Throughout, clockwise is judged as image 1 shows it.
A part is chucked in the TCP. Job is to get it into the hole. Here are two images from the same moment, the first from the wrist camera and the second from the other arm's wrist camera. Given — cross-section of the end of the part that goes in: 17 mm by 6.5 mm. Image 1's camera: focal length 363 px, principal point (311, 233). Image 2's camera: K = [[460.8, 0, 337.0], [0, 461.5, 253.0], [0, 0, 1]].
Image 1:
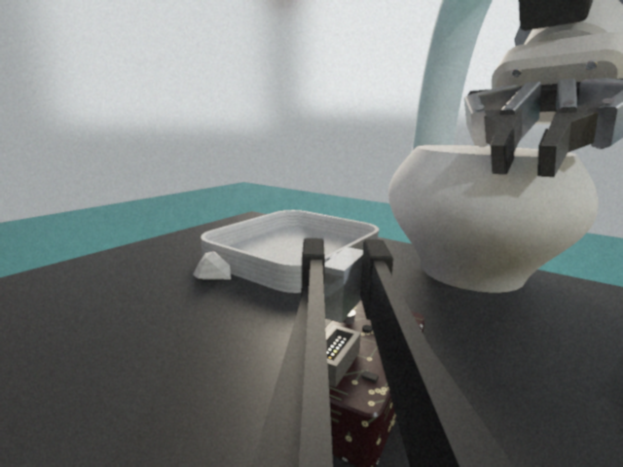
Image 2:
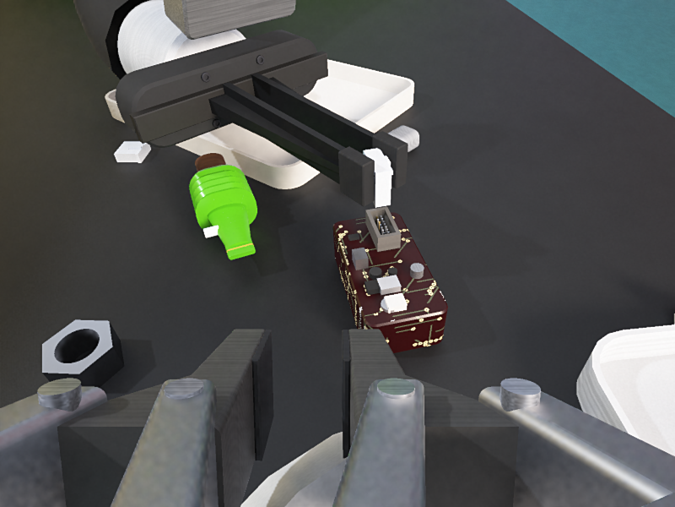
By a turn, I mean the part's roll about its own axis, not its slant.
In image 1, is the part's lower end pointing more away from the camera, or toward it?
away

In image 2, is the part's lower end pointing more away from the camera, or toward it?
away

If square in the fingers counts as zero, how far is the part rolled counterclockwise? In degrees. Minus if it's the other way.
-27
